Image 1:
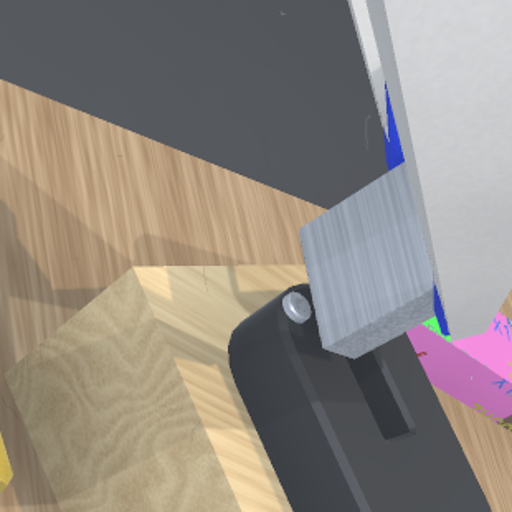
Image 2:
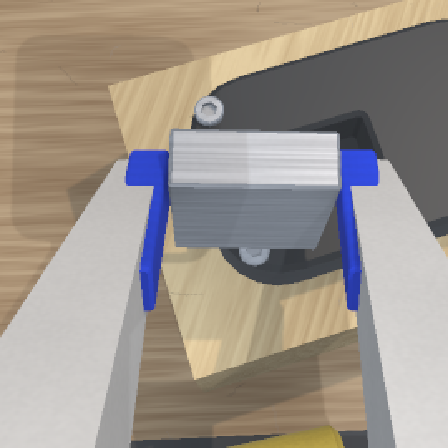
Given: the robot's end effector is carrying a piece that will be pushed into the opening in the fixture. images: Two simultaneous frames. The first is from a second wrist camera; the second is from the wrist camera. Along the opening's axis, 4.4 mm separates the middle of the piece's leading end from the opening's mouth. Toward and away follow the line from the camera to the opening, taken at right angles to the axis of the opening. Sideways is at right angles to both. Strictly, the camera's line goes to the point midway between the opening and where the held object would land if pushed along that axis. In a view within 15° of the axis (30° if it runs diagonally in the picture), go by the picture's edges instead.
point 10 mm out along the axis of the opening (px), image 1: (413, 349)

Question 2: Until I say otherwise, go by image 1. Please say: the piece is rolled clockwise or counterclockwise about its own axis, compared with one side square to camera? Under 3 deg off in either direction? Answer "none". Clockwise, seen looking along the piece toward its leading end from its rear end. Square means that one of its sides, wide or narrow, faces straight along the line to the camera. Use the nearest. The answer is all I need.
clockwise
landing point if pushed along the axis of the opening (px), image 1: (307, 306)
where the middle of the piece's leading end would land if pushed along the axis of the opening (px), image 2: (245, 230)

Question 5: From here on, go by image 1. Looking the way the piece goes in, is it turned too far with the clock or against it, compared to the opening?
With it

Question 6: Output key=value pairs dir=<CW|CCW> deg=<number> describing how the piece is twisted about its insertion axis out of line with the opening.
dir=CW deg=18

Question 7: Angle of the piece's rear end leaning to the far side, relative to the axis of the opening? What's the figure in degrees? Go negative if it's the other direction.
+1
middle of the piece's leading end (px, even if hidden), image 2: (245, 224)
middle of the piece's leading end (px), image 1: (324, 294)

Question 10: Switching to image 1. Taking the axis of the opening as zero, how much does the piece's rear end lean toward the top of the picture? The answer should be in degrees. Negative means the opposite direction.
-4

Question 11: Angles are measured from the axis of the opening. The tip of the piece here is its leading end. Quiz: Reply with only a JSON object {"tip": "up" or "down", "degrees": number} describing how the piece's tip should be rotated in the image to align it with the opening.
{"tip": "down", "degrees": 4}

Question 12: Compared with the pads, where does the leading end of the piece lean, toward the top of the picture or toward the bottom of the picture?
up
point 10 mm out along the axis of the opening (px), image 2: (310, 138)
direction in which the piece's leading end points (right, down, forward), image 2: [-0.06, 0.34, 0.94]
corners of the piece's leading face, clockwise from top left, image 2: (179, 202), (311, 204), (312, 247), (178, 245)
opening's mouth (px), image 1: (372, 374)
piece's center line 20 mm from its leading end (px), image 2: (251, 186)

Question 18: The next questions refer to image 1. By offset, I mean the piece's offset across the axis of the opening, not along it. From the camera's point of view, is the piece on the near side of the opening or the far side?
The near side.
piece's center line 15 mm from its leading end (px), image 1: (391, 255)
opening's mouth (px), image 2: (306, 156)
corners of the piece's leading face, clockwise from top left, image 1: (298, 232), (326, 245), (351, 357), (322, 347)

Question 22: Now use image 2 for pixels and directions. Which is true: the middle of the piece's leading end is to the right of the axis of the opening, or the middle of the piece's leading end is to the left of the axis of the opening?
left

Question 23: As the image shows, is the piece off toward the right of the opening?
No
